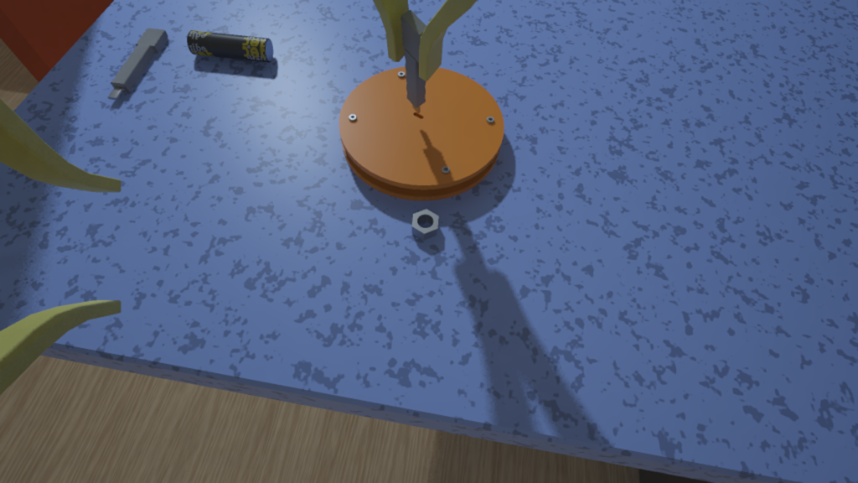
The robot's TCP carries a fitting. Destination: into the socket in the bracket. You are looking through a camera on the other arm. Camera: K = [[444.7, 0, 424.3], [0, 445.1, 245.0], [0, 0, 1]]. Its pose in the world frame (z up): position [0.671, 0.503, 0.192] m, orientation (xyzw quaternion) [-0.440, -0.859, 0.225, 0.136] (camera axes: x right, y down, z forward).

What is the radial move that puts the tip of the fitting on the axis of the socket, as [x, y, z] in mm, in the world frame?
[-3.6, -0.9, 0.0]
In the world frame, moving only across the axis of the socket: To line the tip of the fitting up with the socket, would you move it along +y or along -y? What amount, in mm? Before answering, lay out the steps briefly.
Move right ≈ 1.3 mm, along [-0.57, 0.82, 0.00]
Move to the far side ≈ 3.4 mm, along [-0.82, -0.57, 0.00]
y: 1.3 × 0.82 + 3.4 × -0.57 = -0.9 mm
Answer: -y, 0.9 mm
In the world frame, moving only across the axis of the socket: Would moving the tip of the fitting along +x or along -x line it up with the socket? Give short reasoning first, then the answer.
Move right ≈ 1.3 mm, along [-0.57, 0.82, 0.00]
Move to the far side ≈ 3.4 mm, along [-0.82, -0.57, 0.00]
x: 1.3 × -0.57 + 3.4 × -0.82 = -3.5 mm
Answer: -x
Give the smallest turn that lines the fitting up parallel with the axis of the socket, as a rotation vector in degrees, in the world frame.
[8, -13, 0]
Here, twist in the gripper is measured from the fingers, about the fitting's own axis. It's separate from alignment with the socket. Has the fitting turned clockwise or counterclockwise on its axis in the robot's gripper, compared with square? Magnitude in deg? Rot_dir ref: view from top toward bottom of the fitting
Hard to tell from this view: probably between 39° clockwise and 7° clockwise. A closer look or another angle would help.
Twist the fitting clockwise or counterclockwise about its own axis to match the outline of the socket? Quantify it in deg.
Hard to tell from this view: somewhere between 10° clockwise and 22° counterclockwise. A closer look or another angle would help.
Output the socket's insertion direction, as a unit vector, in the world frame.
[0.00, 0.00, -1.00]
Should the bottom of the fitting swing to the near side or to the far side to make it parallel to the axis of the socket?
Near side
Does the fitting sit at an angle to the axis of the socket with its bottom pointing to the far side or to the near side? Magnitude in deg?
Far side, 15°
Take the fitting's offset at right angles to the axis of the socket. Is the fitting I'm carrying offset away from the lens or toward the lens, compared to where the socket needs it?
It's offset toward the lens.
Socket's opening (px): (418, 115)
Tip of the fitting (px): (416, 109)
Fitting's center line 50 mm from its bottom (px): (415, 45)
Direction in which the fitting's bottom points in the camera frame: [-0.01, 0.26, 0.97]
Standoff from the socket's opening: 7.6 mm
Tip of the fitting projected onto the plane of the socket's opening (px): (416, 119)
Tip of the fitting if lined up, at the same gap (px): (418, 105)
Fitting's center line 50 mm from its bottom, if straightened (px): (418, 23)
